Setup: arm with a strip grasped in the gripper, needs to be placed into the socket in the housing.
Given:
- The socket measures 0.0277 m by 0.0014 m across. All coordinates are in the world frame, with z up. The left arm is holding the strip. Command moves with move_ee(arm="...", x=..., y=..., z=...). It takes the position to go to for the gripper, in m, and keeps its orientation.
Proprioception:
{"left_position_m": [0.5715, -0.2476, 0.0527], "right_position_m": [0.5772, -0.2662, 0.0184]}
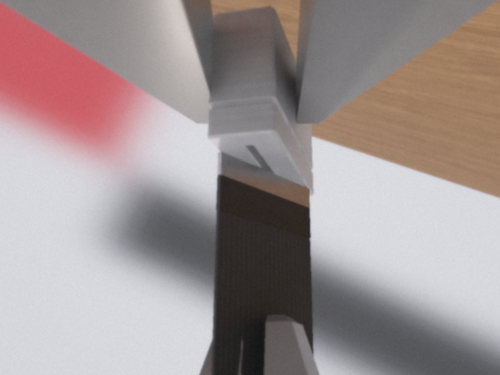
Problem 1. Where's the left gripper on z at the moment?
0.0527
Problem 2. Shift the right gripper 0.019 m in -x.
move_ee(arm="right", x=0.5582, y=-0.2662, z=0.0184)
